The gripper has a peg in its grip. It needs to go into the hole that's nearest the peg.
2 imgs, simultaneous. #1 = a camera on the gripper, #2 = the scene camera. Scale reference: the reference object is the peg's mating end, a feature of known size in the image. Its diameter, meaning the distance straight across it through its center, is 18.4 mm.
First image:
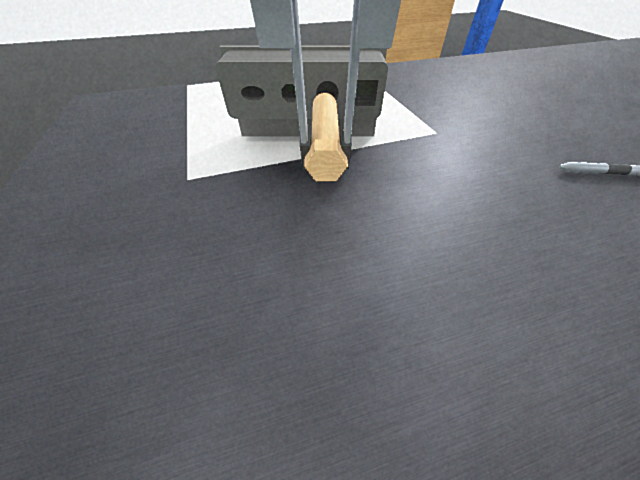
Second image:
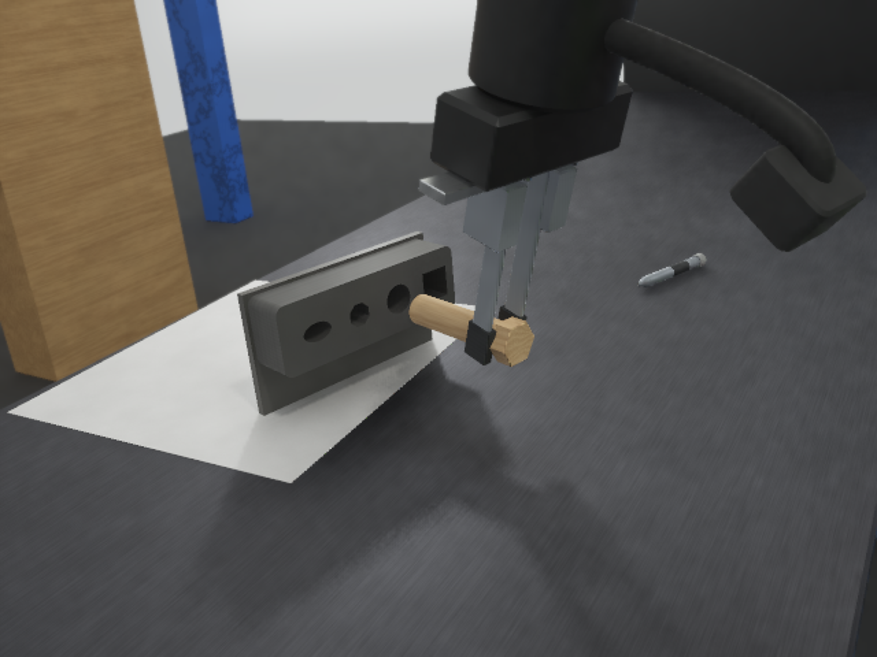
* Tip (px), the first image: [324, 105]
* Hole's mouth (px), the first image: [327, 93]
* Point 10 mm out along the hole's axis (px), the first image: [327, 98]
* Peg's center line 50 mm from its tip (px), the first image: [325, 140]
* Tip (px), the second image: [420, 309]
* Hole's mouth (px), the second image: [398, 299]
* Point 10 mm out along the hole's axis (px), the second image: [409, 302]
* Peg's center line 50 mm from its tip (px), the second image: [481, 330]
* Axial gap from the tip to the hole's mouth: 23 mm
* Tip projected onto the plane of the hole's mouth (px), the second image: [396, 301]
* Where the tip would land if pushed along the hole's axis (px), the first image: [324, 93]
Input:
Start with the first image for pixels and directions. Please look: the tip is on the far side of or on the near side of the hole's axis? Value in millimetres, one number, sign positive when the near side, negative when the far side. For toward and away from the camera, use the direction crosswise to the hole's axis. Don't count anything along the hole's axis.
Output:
0
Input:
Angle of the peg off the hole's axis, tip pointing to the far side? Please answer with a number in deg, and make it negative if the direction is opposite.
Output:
-2
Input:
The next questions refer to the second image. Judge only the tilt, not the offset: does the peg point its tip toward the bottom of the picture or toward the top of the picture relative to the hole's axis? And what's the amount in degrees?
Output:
Up, 1°
